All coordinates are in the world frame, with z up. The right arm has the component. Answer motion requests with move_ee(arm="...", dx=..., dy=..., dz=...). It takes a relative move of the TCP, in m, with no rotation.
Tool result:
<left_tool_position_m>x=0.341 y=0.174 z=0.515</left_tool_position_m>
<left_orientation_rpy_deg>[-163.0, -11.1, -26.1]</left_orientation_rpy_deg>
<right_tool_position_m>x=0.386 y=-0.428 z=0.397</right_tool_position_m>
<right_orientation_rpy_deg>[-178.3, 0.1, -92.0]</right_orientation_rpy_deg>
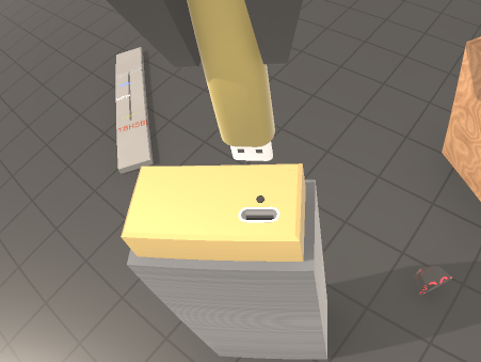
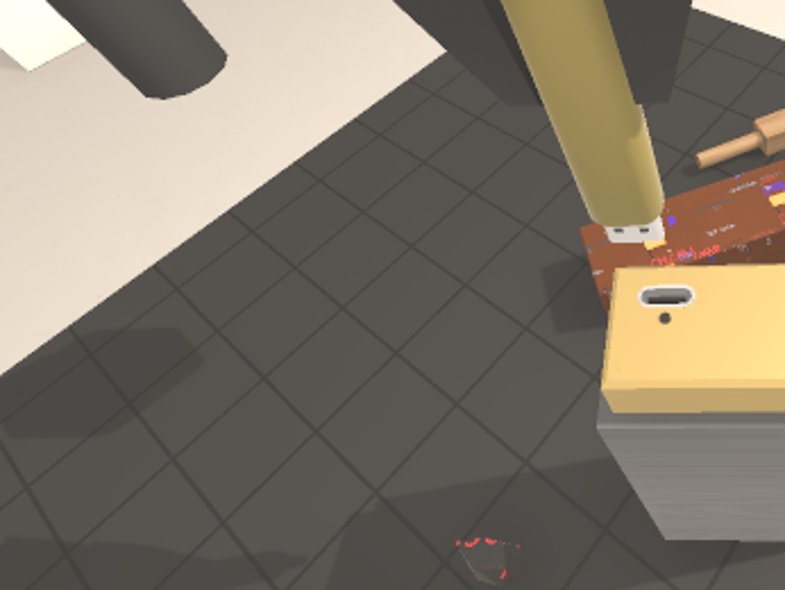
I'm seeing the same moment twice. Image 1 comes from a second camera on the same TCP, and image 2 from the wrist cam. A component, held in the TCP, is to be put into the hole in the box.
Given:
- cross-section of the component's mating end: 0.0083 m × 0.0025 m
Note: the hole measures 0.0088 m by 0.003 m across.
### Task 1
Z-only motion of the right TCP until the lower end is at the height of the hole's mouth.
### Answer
move_ee(arm="right", dx=0.000, dy=0.000, dz=-0.021)
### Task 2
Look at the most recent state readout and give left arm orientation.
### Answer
[-163.0, -11.1, -26.1]
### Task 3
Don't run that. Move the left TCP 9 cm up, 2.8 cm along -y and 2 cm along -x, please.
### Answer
move_ee(arm="left", dx=-0.020, dy=-0.028, dz=0.090)
